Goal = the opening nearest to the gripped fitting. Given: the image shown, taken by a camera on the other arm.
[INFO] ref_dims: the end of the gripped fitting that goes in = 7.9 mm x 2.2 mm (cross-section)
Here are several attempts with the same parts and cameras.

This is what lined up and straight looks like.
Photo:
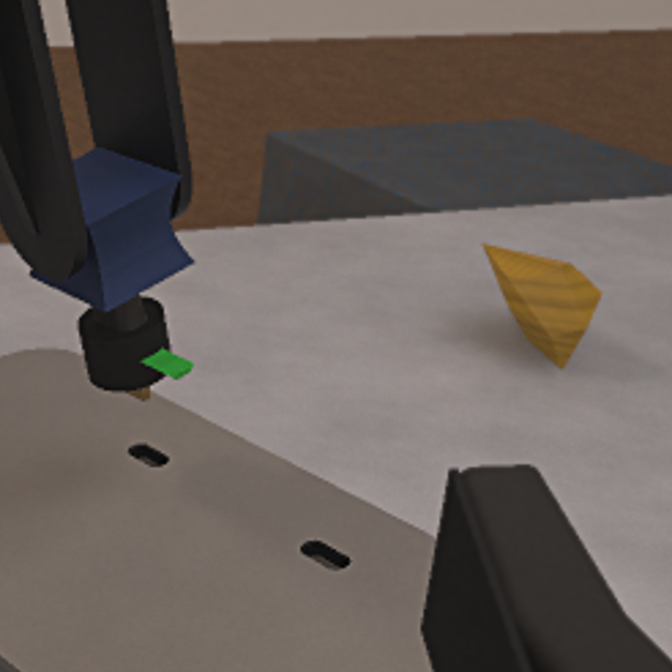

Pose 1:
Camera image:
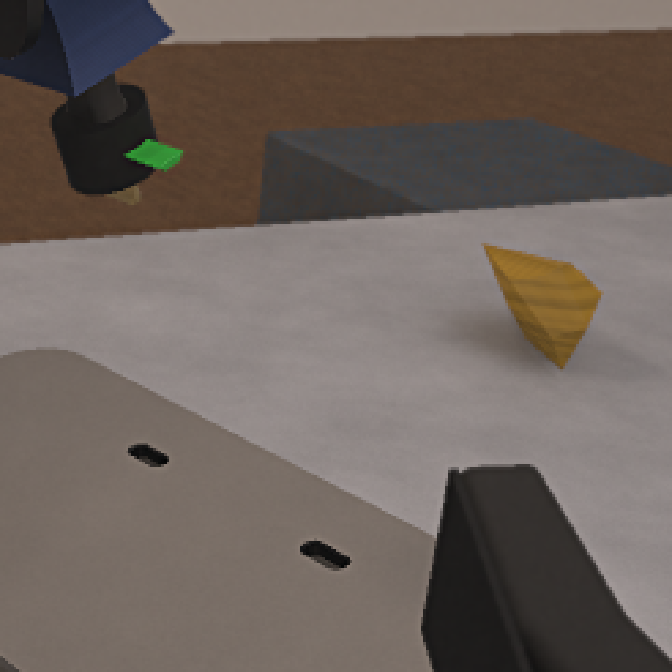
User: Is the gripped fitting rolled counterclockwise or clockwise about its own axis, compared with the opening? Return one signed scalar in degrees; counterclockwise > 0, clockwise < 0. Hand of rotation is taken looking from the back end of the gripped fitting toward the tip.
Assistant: 0.0
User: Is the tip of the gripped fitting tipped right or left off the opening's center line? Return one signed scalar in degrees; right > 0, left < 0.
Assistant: +5.5
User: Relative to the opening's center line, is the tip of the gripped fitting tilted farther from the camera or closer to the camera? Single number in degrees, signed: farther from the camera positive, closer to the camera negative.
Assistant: +3.5
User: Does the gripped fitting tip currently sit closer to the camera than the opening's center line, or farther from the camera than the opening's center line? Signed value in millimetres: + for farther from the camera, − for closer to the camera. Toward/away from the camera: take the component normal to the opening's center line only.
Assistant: -6

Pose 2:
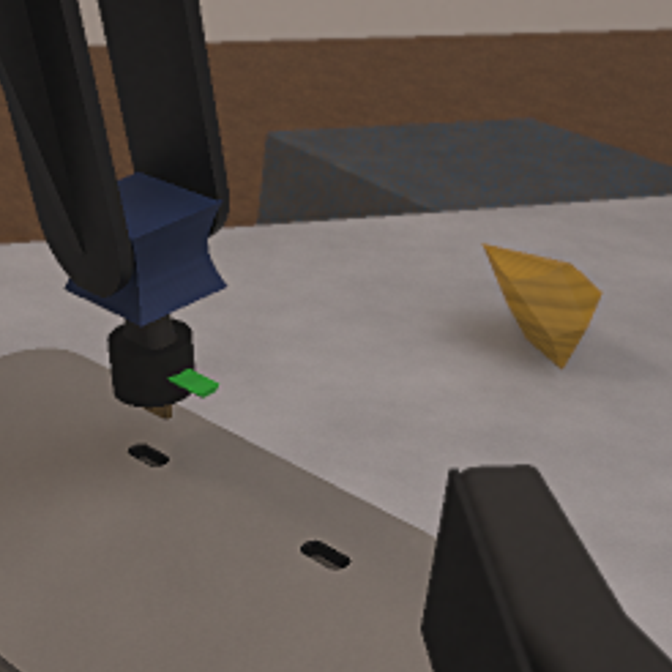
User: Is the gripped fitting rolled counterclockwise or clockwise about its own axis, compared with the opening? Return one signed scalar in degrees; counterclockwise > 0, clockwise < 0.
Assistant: 0.0
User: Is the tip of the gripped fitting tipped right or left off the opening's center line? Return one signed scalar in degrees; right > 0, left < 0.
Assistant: -4.7
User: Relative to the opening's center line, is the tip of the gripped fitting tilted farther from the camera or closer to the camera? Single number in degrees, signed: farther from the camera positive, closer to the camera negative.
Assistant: -2.5
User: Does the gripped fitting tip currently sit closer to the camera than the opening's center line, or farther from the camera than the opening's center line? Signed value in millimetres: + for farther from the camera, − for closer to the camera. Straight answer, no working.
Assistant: +4

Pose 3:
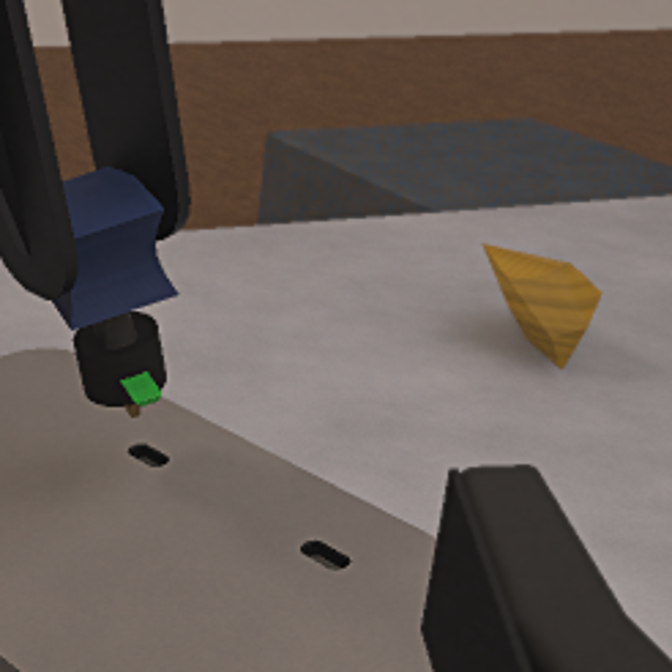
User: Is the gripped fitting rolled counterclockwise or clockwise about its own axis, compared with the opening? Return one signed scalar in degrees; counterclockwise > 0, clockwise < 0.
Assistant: -19.8
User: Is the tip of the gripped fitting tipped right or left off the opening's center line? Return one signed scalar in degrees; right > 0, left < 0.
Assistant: 0.0
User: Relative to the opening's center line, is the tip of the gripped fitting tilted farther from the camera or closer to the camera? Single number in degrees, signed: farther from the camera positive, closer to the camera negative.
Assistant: 0.0
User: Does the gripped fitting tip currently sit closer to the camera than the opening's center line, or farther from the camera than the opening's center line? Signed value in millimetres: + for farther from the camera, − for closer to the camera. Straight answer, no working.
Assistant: +1

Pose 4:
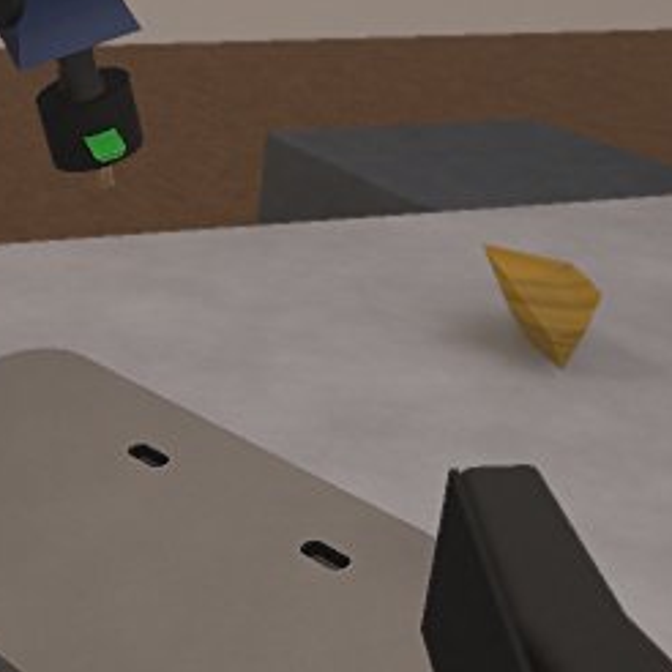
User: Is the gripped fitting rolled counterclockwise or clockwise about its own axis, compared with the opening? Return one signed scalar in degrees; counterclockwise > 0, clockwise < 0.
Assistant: -25.4
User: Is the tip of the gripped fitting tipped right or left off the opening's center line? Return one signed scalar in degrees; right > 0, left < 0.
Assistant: +3.3
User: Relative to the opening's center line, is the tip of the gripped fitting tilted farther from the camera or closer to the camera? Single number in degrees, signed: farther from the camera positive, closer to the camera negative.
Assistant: -0.6
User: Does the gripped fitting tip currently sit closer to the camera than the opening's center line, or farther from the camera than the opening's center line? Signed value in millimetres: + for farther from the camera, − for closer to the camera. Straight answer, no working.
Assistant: 0

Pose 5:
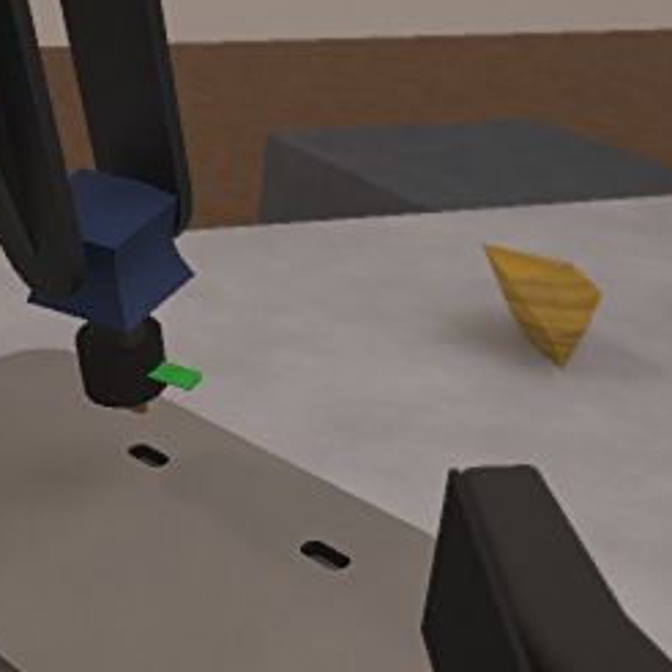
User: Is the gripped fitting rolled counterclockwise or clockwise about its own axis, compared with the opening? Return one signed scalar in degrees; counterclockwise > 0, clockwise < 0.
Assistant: +13.7
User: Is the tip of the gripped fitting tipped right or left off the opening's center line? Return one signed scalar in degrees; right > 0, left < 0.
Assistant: -1.9
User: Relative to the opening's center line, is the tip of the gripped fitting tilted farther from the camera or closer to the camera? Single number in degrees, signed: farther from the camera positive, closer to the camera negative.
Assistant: +3.3
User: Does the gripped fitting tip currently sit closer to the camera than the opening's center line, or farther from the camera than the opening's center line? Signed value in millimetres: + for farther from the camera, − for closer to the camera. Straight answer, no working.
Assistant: +1

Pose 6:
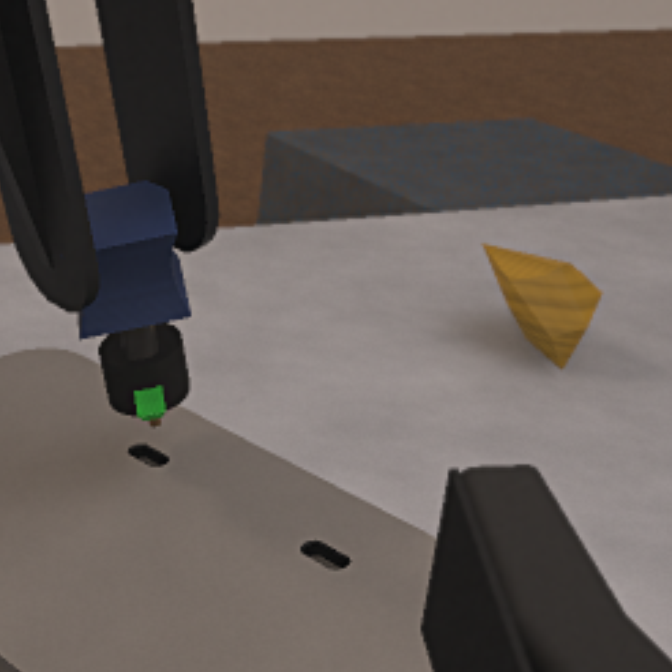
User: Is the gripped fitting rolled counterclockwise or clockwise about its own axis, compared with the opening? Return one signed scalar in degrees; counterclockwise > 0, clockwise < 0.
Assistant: -34.1
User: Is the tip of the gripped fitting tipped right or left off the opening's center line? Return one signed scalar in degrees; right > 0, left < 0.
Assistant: 0.0
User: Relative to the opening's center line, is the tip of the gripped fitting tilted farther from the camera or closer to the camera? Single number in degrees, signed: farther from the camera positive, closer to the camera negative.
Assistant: 0.0
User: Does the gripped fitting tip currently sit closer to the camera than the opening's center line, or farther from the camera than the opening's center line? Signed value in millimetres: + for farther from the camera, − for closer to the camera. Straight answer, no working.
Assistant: +3

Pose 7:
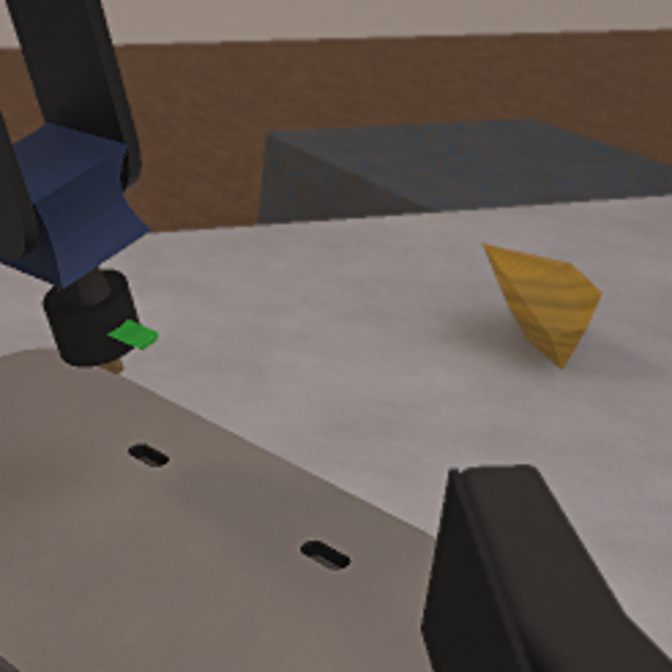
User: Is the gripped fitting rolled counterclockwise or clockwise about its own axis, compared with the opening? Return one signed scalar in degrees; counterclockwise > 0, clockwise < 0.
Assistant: 0.0
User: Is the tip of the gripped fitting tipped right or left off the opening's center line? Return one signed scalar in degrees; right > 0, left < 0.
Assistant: +5.3
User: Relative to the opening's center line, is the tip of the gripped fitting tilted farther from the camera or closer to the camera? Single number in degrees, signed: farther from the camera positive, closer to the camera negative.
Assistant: +0.5
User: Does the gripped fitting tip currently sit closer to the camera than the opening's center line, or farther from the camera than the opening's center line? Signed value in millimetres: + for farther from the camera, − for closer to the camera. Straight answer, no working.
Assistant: +2
